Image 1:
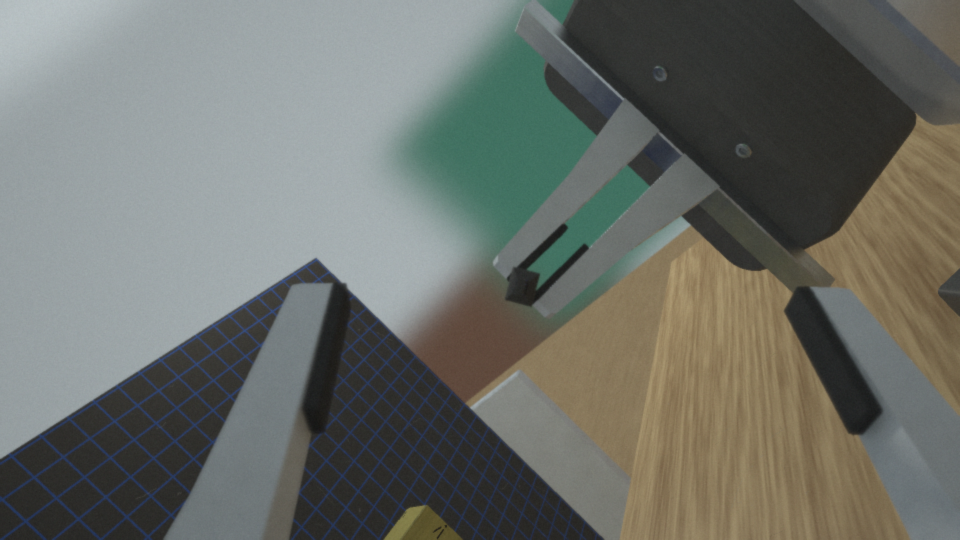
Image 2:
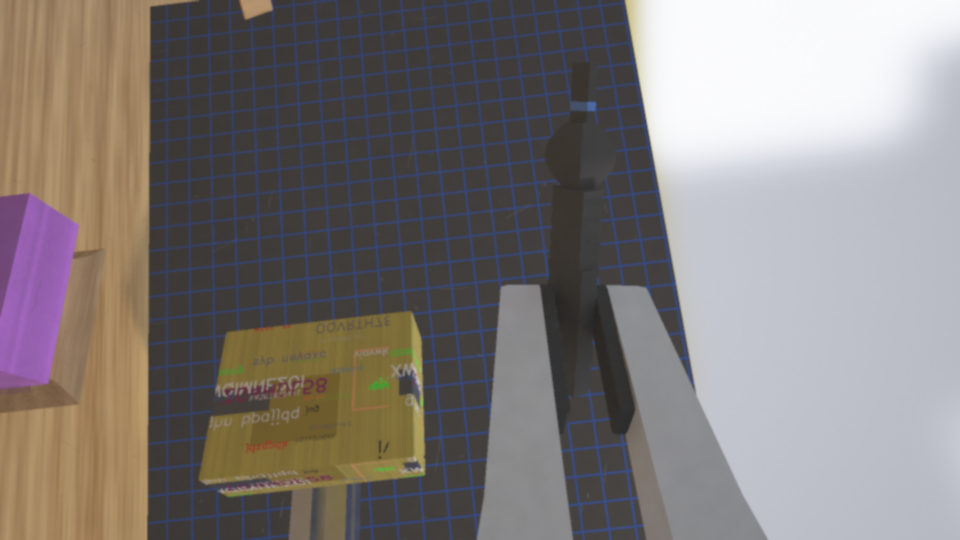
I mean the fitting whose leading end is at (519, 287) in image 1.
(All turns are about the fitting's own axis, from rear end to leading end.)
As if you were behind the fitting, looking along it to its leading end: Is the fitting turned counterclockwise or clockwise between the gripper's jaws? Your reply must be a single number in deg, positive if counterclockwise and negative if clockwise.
-30.6
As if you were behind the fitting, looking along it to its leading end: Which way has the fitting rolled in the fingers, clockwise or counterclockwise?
Clockwise
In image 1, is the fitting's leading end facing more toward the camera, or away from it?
Toward
